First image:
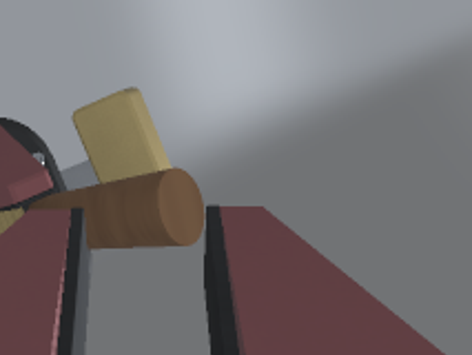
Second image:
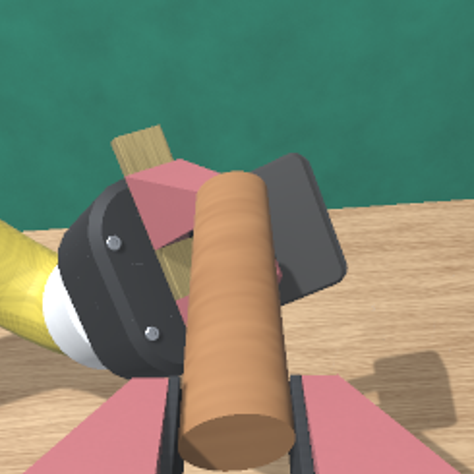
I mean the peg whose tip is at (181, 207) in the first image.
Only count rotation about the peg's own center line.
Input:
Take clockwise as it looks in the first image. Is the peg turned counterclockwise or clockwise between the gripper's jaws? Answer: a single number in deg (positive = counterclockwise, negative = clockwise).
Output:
-10
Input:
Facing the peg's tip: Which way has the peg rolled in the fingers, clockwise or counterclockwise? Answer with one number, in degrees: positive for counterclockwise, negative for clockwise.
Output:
-10
